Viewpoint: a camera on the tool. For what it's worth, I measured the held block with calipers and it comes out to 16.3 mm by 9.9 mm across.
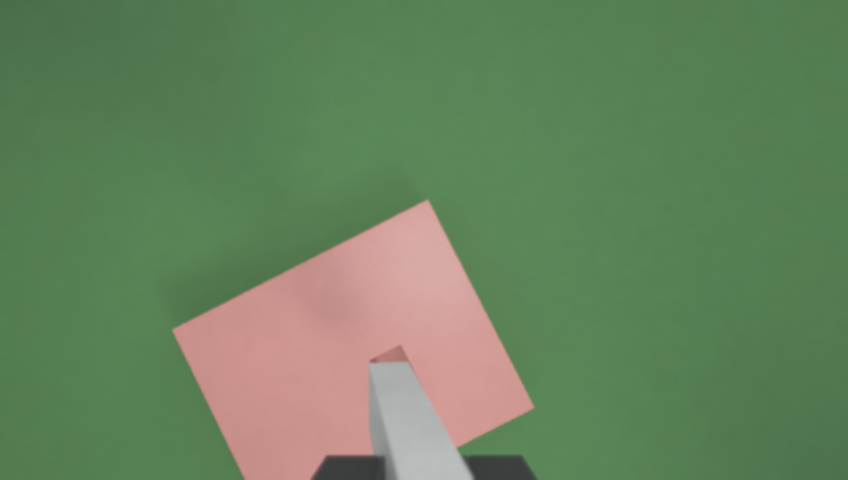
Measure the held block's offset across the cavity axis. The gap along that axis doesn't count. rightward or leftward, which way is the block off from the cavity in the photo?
leftward
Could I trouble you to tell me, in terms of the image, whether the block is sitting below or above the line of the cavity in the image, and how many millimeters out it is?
Above, 1.4 mm
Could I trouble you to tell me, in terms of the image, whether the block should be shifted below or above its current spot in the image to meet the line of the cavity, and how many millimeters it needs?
Below, 1.4 mm
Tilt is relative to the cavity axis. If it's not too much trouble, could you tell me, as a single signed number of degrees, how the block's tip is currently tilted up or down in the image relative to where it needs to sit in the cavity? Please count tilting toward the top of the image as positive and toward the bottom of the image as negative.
+3°
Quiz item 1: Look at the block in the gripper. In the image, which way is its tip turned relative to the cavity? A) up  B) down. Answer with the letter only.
A
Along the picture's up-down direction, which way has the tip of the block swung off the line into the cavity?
Upward
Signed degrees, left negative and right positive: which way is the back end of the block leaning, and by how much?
+10°
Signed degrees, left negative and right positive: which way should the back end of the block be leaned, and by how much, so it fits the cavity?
-10°
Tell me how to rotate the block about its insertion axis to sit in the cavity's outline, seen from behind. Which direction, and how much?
Counterclockwise, 27 degrees
